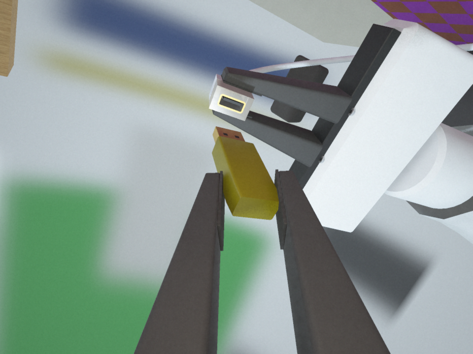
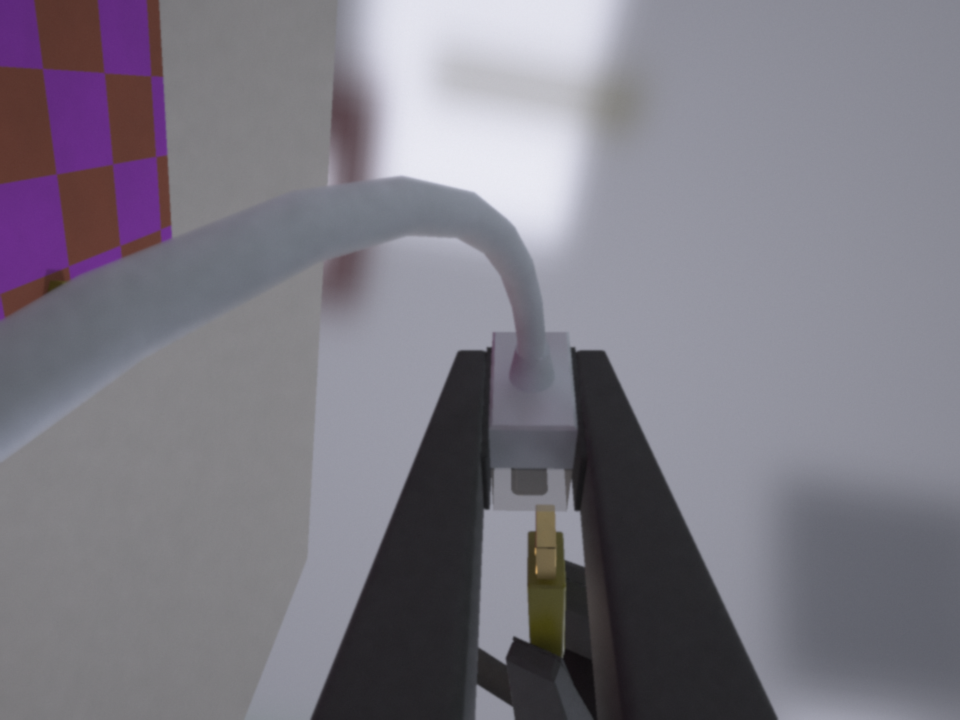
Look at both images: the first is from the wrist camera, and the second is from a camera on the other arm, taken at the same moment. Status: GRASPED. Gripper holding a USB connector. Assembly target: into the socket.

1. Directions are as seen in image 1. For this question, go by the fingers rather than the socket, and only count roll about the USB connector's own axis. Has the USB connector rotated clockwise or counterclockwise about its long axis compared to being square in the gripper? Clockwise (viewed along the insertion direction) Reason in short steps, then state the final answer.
Across its tip, its midline runs from (213, 130) to (239, 136)
Square in the fingers, that would run from (213, 135) to (240, 131)
So it's rolled about 23° clockwise
So: Clockwise

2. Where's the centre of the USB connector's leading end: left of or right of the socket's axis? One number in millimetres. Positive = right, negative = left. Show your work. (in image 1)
Tip at (226, 133), socket at (231, 103)
Gap along the axis ≈ 29.7 mm
Pushed straight in, it lands at (223, 109)
Its miss has a component of 8.5 px left
Scale that way ≈ 1.92 px/mm
Offset = 8.5 / 1.92 = 4.4 mm
So: -4.4

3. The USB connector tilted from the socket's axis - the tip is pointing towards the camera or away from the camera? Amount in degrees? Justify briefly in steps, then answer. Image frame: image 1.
Tip at (226, 133)
30 mm back along its center line: (243, 175)
If it were straight, that would be at (231, 169)
The difference has a component of 8.7 px away from the camera
At about 2.39 px/mm, that's 8.7 / 2.39 = 3.6 mm
Its rear end leans asin(3.6 / 30) = 7° that way, so its tip points towards the camera
So: 7° towards

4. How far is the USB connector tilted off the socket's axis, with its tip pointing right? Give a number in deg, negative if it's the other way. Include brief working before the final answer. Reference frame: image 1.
Tip at (226, 133)
30 mm back along its center line: (243, 175)
If it were straight, that would be at (231, 169)
The difference has a component of 11.5 px right
At about 2.84 px/mm, that's 11.5 / 2.84 = 4.0 mm
Its rear end leans asin(4.0 / 30) = 8° that way, so its tip points left
So: -8

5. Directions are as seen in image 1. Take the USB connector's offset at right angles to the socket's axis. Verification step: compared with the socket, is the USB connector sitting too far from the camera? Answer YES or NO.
YES

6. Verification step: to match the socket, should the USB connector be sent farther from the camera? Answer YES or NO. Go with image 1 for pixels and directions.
NO
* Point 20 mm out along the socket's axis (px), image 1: (234, 118)
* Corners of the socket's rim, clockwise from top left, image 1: (222, 95), (244, 103), (240, 112), (218, 104)
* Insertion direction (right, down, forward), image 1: [-0.08, -0.54, 0.83]
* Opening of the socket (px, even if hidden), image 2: (528, 461)
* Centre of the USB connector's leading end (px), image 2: (545, 525)
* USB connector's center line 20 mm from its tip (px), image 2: (546, 576)
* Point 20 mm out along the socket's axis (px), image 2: (527, 514)
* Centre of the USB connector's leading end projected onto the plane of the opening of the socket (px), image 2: (551, 449)

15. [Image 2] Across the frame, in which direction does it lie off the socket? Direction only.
right

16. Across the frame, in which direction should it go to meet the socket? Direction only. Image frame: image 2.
left
